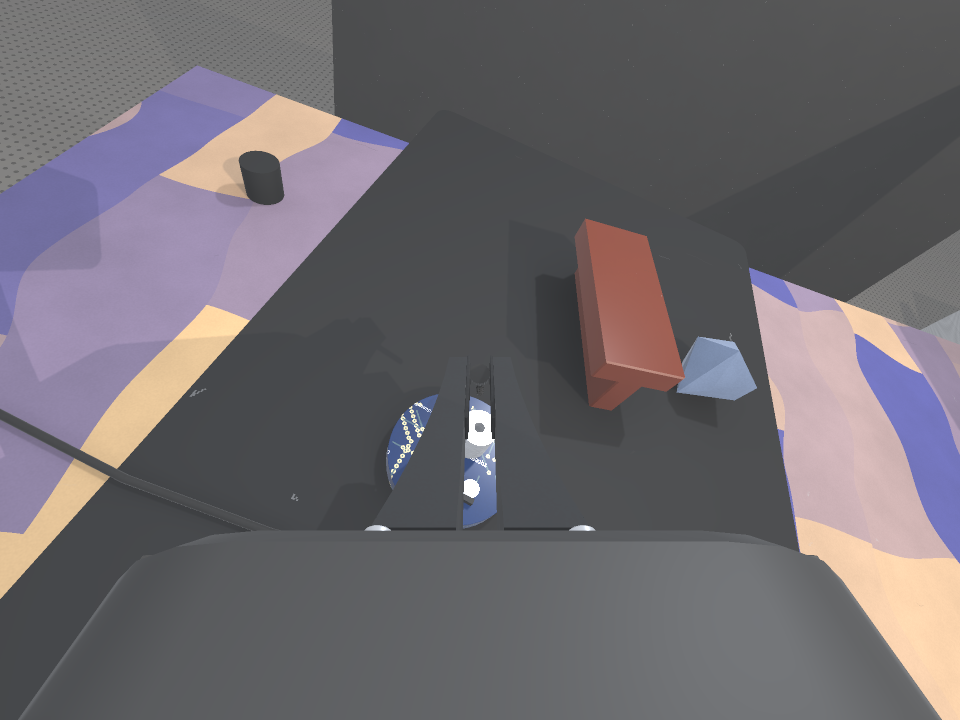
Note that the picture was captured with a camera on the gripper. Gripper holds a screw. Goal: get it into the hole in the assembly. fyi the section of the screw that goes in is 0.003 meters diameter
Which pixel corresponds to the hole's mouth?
(479, 427)
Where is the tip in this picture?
(479, 391)
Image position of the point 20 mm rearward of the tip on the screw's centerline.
(479, 377)
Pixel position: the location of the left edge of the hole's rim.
(474, 426)
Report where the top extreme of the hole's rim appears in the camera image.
(479, 422)
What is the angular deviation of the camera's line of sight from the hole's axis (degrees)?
28.0 degrees
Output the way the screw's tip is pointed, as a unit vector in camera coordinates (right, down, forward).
[0.00, 0.33, 0.94]
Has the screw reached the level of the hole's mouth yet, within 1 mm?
no
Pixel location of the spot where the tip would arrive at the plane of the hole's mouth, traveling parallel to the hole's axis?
(471, 406)
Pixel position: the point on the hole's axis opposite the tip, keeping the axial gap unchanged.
(488, 414)
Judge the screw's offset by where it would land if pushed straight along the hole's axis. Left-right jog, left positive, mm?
-3.6 mm
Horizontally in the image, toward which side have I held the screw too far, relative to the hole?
The left.
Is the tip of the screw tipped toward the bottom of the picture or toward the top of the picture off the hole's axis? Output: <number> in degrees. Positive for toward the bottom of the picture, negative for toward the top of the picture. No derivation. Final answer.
-13.7
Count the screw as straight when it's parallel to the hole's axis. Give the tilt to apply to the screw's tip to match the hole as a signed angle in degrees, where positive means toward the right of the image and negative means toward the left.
-15.1°
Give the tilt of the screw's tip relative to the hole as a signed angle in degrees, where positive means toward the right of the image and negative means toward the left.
+15.1°
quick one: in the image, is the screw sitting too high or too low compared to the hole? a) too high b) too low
a
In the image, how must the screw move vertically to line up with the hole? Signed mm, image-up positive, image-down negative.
-9.2 mm
